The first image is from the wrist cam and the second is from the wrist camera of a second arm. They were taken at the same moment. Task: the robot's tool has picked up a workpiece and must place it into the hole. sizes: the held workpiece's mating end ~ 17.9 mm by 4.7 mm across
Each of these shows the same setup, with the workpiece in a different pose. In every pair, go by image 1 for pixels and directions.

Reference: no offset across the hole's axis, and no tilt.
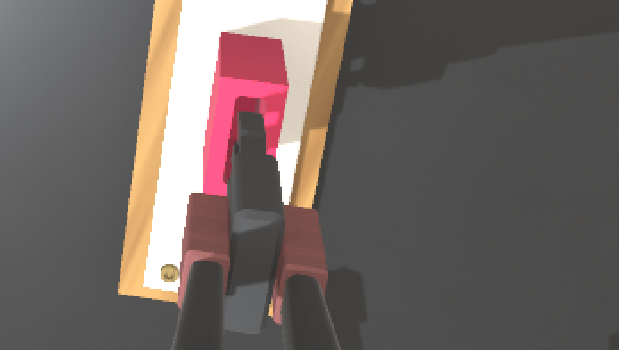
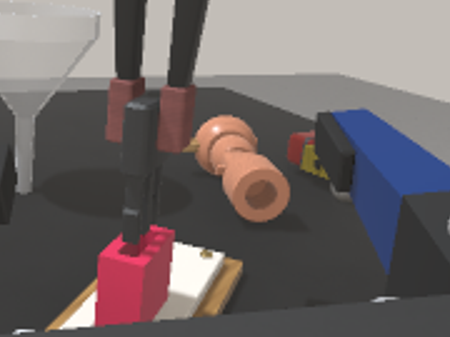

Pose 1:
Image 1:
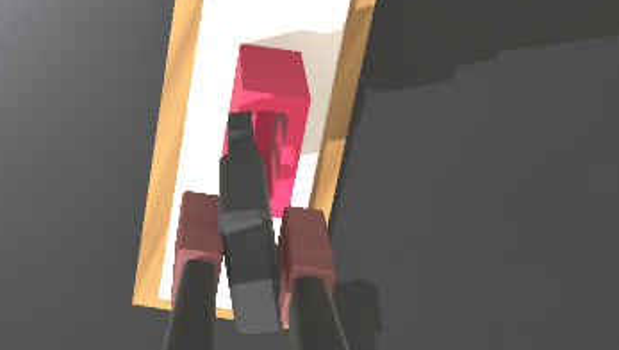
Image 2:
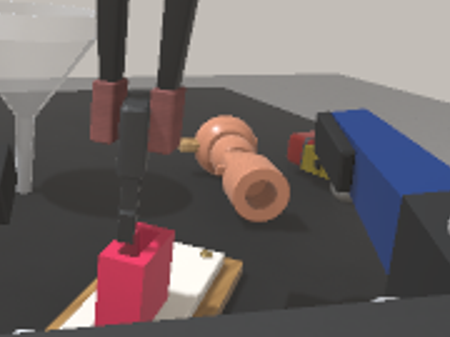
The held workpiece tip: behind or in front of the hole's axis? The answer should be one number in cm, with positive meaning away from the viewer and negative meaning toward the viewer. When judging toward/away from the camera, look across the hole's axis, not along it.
-0.25
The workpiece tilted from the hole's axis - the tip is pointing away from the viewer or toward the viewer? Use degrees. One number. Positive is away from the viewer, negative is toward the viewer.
0
